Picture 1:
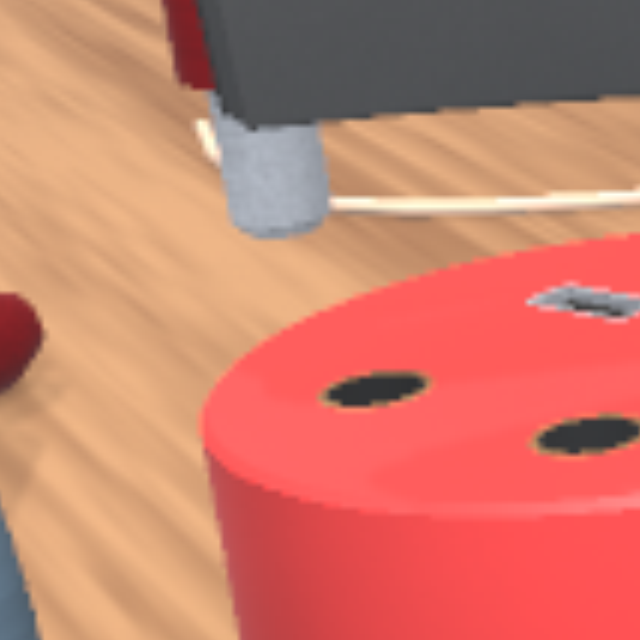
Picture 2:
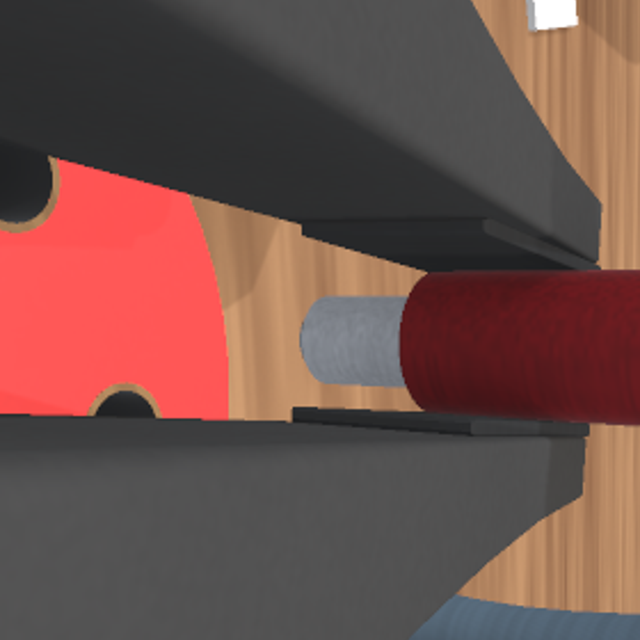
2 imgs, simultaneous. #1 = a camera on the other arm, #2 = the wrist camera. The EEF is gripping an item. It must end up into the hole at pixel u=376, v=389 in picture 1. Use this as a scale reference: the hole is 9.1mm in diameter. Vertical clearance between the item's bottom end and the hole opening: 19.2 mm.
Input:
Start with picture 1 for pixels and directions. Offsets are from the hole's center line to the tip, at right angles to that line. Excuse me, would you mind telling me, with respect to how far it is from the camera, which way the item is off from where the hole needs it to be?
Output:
Too near the camera

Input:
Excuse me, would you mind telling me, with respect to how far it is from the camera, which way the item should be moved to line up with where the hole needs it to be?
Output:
Farther from the camera

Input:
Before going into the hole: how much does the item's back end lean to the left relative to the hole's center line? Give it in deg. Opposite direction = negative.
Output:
0
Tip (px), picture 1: (284,228)
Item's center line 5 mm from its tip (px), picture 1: (274,172)
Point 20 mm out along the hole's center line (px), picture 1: (340,177)
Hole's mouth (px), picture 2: (124,434)
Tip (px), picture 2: (318,339)
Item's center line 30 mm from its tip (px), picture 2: (593,347)
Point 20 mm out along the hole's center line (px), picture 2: (275,448)
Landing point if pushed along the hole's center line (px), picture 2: (177,334)
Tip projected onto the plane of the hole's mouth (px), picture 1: (321,438)

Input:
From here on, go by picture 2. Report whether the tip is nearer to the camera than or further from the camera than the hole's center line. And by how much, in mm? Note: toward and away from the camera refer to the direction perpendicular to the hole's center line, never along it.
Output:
Further, 6.8 mm

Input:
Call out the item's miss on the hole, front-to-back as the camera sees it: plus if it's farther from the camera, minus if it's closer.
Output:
+6.8 mm

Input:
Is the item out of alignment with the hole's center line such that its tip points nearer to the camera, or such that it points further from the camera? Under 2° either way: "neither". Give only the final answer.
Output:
neither

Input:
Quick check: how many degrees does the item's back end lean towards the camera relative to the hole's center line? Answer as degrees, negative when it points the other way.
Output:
0

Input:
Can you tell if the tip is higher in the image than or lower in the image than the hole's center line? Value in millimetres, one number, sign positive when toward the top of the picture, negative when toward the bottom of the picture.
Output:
+10.9
